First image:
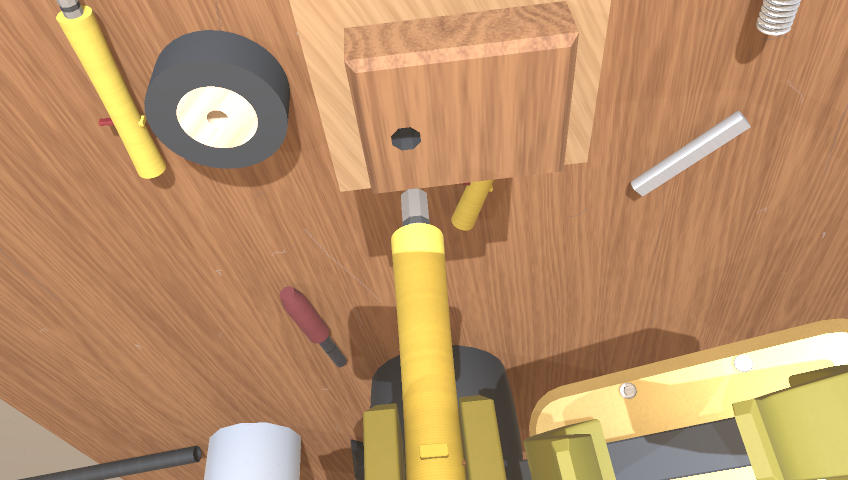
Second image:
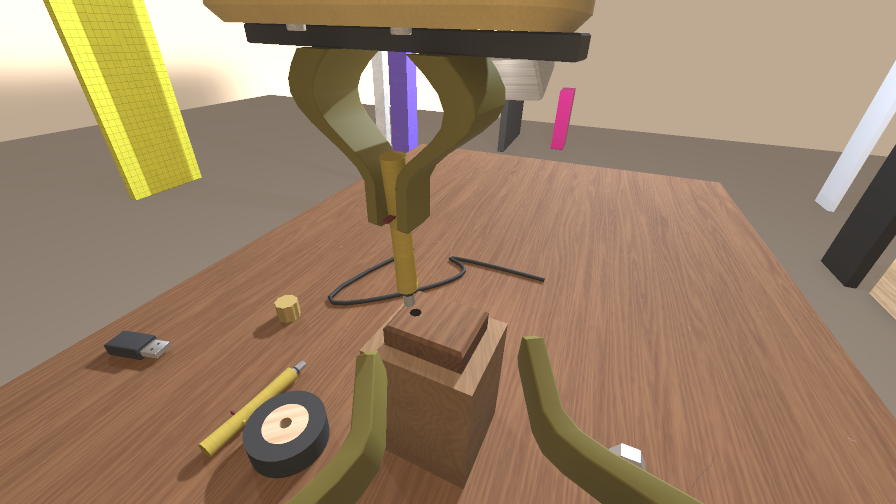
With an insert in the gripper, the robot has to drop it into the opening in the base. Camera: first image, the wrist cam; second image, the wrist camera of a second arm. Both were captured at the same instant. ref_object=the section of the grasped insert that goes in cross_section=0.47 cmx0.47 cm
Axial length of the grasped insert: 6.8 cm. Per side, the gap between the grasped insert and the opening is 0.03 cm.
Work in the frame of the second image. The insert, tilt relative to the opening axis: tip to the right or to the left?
right

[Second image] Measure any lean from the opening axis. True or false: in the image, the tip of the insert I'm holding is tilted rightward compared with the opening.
True

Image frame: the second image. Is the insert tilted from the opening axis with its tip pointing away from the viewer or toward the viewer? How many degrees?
away, 3.4°

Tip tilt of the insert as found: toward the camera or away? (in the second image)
As found, the tip is tilted 3.4° away from the camera.

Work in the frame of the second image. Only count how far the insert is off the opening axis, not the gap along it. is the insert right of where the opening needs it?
no

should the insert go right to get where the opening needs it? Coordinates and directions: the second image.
yes

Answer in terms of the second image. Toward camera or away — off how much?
5.0 mm toward the camera.

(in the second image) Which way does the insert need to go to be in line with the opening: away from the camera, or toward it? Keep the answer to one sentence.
It needs to go away from the camera.
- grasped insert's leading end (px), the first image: x=413, y=196
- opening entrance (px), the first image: x=406, y=139
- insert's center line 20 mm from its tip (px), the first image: x=421, y=290
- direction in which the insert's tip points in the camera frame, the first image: [-0.07, -0.81, 0.58]
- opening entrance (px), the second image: x=415, y=312
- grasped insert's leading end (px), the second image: x=409, y=303
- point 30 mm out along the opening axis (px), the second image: x=414, y=258
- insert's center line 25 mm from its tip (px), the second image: x=404, y=258
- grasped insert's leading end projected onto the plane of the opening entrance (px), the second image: x=410, y=319
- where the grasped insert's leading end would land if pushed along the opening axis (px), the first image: x=410, y=161

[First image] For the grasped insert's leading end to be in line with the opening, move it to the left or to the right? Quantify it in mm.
left, 0.4 mm
